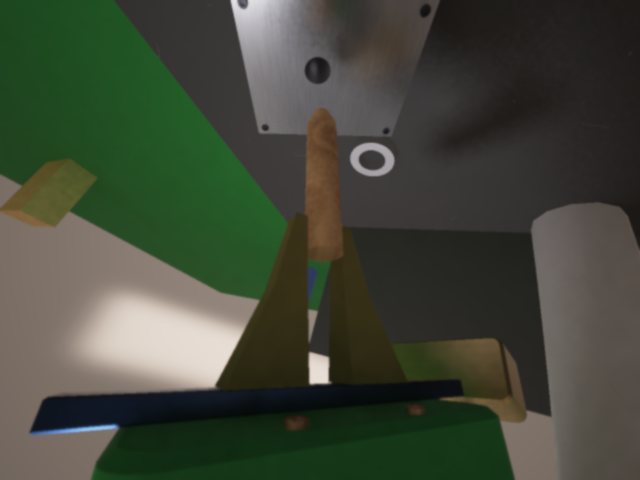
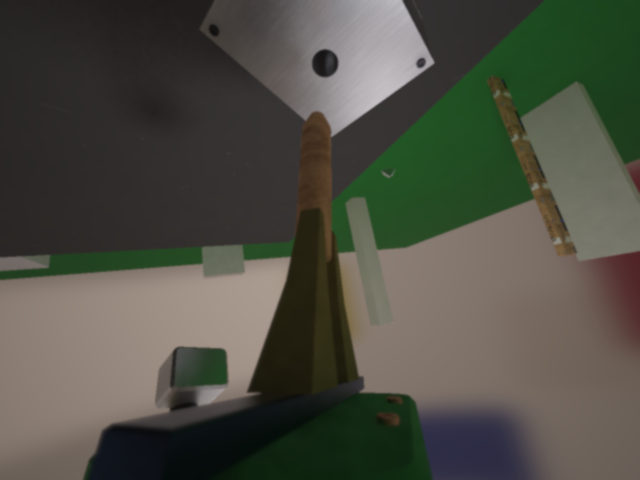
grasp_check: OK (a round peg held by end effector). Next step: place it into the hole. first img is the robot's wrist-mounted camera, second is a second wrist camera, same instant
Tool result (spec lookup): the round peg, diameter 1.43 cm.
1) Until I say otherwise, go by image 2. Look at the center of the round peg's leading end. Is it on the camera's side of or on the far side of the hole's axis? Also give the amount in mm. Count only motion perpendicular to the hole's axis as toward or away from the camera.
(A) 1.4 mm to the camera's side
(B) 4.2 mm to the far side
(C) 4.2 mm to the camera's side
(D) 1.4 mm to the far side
D
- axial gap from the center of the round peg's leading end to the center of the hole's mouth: 43.2 mm
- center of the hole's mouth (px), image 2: (325, 64)
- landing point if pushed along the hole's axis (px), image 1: (320, 64)
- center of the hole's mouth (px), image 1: (317, 71)
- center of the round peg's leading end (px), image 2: (317, 118)
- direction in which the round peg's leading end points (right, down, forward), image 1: [-0.01, -0.89, 0.45]
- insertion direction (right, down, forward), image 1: [-0.01, -0.89, 0.45]
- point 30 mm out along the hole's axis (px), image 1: (317, 104)
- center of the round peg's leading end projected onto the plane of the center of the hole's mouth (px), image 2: (318, 66)
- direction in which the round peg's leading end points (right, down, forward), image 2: [0.02, -0.90, 0.43]
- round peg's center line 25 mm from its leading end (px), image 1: (322, 151)
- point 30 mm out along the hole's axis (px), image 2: (324, 98)

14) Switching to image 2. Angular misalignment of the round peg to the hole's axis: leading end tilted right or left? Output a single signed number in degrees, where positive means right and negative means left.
0

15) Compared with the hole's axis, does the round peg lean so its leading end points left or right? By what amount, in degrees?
0 deg
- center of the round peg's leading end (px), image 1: (321, 115)
